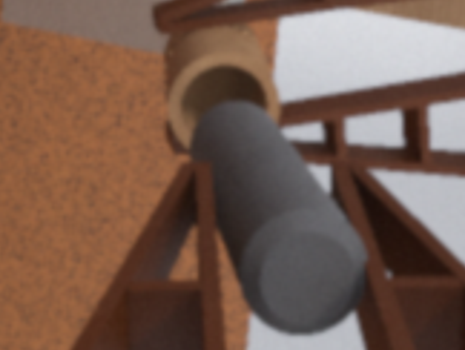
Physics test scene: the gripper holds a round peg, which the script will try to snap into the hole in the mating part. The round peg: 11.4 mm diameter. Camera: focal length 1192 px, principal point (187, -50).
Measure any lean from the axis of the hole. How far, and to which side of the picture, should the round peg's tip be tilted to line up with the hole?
4.1° to the right
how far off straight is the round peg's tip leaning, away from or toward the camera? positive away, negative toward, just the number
+4.5°
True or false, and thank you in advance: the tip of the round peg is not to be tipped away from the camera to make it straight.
True
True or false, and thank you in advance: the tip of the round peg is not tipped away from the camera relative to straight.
False
